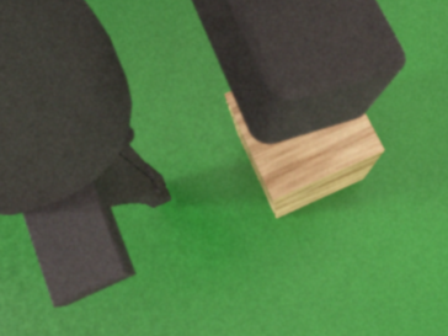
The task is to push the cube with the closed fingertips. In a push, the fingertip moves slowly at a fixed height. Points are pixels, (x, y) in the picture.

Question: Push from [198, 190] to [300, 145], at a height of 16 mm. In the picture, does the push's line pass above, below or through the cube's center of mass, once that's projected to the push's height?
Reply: Through it

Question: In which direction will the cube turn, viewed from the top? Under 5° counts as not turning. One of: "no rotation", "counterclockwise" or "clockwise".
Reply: no rotation
